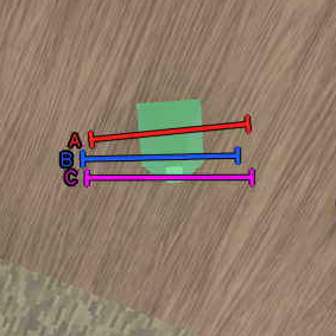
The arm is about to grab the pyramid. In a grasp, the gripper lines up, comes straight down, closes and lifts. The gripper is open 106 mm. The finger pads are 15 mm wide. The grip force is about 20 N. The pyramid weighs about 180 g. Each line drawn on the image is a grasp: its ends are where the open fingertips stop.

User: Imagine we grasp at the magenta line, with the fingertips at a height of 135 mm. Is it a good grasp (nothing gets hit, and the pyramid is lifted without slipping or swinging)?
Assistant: Yes.
